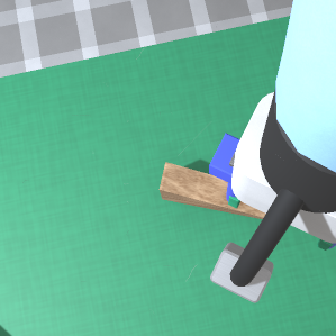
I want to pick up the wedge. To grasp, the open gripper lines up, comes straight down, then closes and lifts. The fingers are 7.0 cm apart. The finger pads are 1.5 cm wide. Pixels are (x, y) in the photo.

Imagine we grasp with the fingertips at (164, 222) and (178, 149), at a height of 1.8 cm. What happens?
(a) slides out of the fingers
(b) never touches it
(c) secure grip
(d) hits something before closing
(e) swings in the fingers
c
